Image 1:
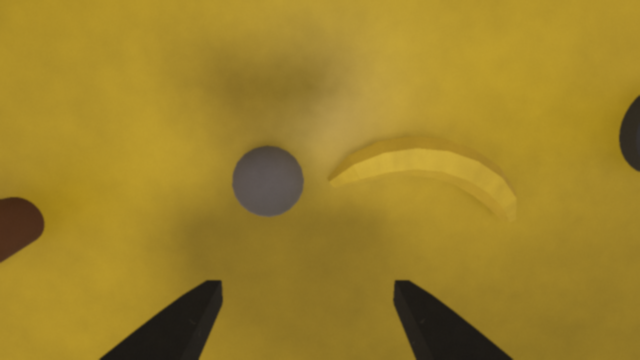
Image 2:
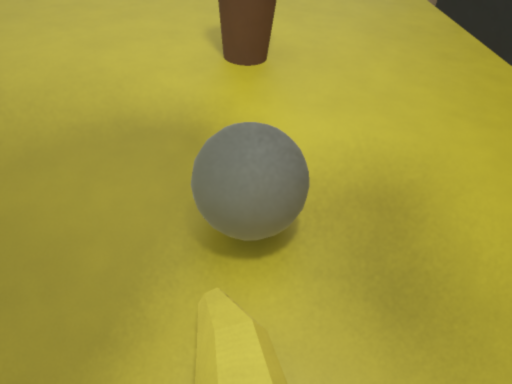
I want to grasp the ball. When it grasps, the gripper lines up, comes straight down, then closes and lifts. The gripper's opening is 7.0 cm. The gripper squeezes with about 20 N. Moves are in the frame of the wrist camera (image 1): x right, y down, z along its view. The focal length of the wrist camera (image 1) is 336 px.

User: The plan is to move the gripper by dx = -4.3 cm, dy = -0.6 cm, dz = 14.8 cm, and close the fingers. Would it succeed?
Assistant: No.

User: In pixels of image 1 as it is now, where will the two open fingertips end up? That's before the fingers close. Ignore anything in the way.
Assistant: (222, 226) and (305, 226)
